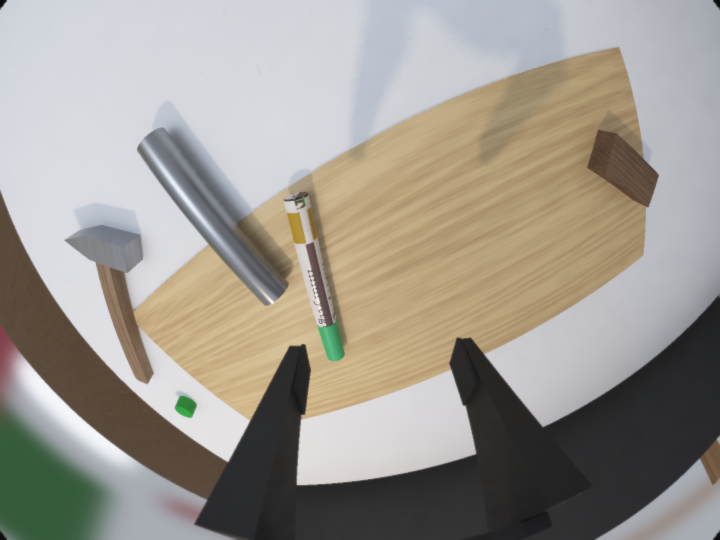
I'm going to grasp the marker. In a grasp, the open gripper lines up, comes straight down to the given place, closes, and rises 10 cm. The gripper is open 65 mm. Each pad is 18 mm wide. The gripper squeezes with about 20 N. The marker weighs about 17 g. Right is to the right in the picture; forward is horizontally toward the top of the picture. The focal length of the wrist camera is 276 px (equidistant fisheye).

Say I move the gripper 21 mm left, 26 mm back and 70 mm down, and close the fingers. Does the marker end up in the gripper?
No.
